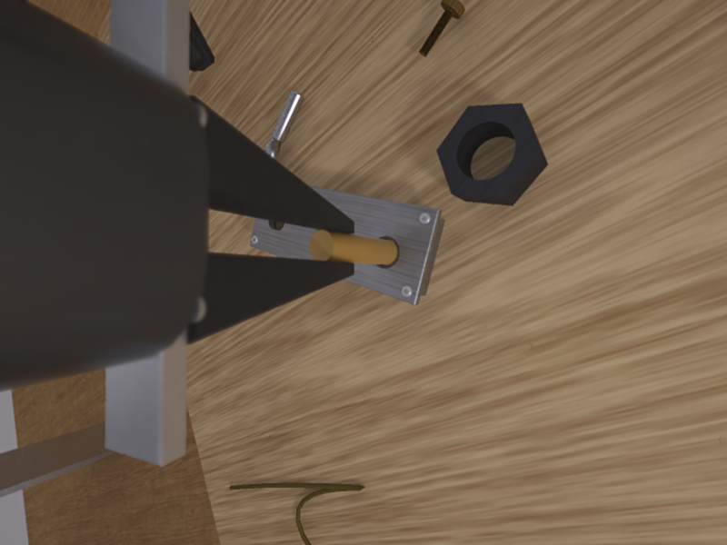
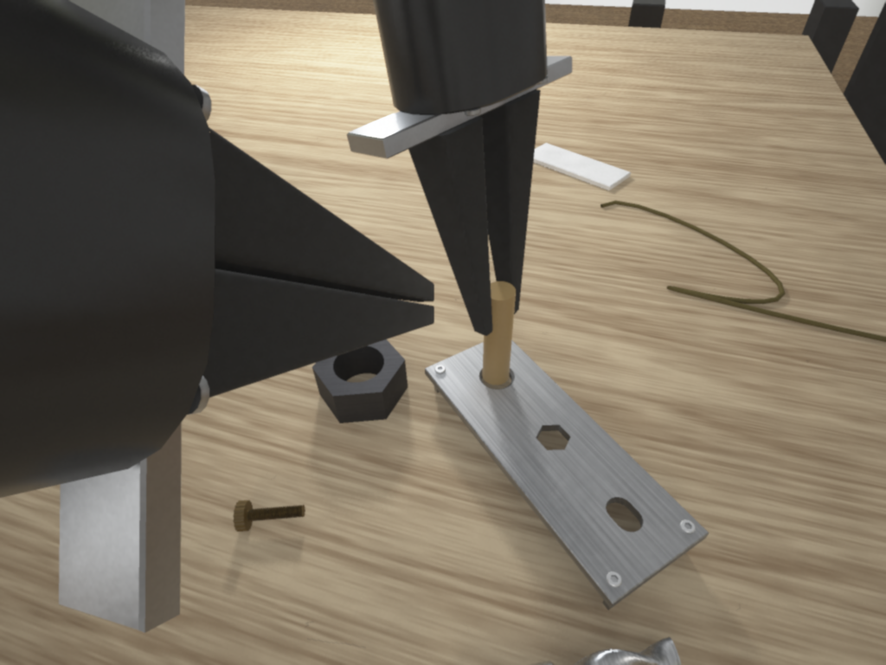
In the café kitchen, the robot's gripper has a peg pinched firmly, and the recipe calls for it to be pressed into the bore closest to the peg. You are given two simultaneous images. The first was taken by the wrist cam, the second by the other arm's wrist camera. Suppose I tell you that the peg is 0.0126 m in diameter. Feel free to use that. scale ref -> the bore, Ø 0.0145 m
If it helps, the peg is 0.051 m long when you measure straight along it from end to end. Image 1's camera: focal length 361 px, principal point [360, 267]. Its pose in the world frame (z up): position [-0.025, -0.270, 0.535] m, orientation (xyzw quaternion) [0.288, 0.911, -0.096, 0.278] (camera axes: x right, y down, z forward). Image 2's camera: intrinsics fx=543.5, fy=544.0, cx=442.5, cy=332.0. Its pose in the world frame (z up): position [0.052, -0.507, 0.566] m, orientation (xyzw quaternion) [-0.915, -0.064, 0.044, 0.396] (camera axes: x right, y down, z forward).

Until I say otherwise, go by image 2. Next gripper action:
It's lined up and straight, so push it straight in.
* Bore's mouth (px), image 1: [385, 252]
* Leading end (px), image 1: [386, 252]
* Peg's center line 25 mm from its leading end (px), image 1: [358, 249]
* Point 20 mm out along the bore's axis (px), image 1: [363, 250]
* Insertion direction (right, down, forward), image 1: [0.56, 0.01, 0.83]
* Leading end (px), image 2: [495, 375]
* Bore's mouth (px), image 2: [496, 376]
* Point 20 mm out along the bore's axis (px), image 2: [498, 345]
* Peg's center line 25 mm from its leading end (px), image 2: [497, 336]
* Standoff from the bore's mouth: 0 mm
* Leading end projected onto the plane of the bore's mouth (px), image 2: [495, 375]
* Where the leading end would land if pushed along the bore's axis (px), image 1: [386, 252]

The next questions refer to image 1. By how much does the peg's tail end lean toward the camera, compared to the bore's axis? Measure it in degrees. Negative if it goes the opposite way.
0
